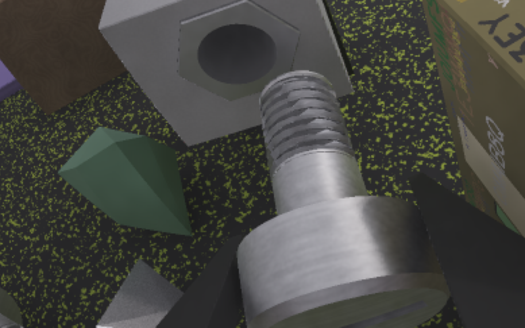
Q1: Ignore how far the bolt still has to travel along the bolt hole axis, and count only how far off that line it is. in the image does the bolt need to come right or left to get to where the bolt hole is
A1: left
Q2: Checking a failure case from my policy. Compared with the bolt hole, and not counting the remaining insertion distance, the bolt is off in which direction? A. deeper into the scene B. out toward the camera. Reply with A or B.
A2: A
